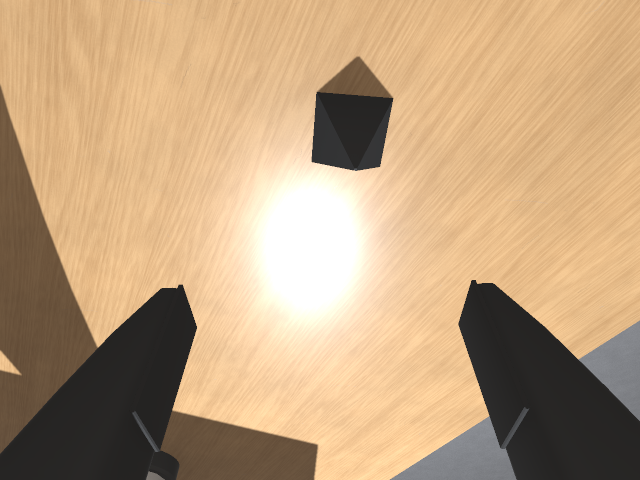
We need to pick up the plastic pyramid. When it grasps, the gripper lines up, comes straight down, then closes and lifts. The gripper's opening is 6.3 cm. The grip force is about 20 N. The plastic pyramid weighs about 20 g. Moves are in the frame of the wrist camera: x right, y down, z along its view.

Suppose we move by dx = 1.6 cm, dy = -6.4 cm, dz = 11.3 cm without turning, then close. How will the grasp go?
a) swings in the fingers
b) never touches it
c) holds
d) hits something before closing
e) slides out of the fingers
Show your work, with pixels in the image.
Open fingertips: (293, 145) and (415, 143)
Their height above the table: 1.4 cm
Way in: clear.
The fingers overlap it by 2.8 cm from their tips.
Width at the pads: 2.7 cm
Once gripped, the pads press on it about 25° from head-on.
Weight: about 20 g
Center of mass: (351, 140), 0.1 cm horizontally from the middle of where it's gripped
The pads can hold that.
Answer: c
